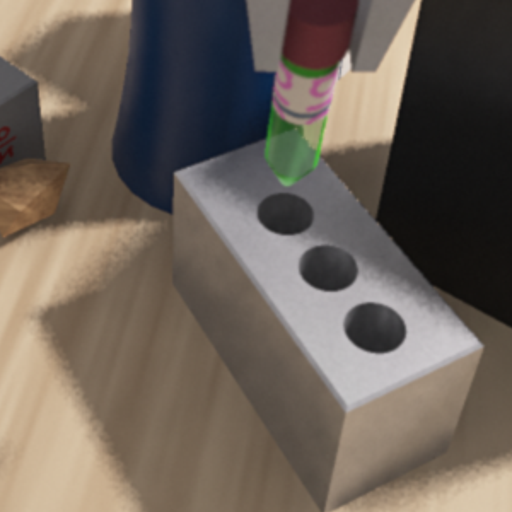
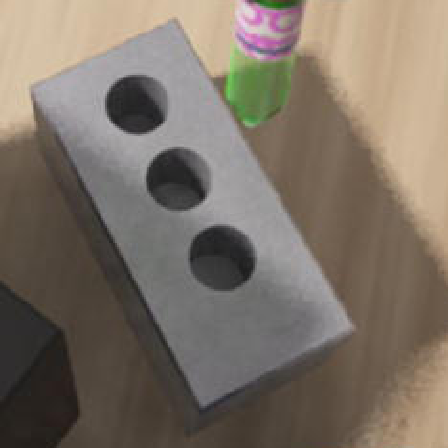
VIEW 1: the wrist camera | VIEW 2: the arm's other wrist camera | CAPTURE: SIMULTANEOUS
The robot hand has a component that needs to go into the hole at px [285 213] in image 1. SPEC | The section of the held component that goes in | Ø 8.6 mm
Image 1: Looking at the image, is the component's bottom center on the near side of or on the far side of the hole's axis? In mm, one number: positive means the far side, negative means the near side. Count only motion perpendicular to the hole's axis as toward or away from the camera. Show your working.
Image 1: bottom at (287, 180), hole at (285, 213)
Image 2: bottom at (251, 121), hole at (222, 257)
Let g be the gap along the axis, d the offset away from image 1's camera, and s the offset to the right in image 1
s ≈ -0.4 mm
In image 1 it looks 5.5 mm out along the axis: 0.67 g + 0.74 d = 5.5
In image 2 it looks 20.4 mm out along the axis: 0.25 g - 0.95 d - 0.18 s = 20.4
Solving: g = 24.7 mm, d = -14.9 mm
Answer: -14.9
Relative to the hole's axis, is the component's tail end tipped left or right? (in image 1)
right
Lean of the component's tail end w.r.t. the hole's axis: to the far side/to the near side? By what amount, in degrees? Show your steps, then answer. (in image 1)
If it were straight, the component would be seen about 44° from end-on
It's seen about 33° from end-on
Its tail end leans 44 - 33 = 11° to the near side, so its bottom points to the far side
Answer: 11 degrees to the near side
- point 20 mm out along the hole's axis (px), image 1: (294, 138)
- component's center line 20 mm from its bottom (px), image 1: (300, 110)
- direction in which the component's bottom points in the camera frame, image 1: [-0.02, 0.56, 0.82]
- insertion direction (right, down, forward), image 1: [-0.02, 0.72, 0.70]
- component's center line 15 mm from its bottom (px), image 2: (261, 64)
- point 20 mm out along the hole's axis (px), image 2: (233, 225)
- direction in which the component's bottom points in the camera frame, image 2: [-0.02, 0.55, 0.83]
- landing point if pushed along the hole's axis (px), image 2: (236, 171)
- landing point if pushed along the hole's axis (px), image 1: (276, 273)
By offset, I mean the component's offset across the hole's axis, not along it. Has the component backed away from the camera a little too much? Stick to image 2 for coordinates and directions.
Yes
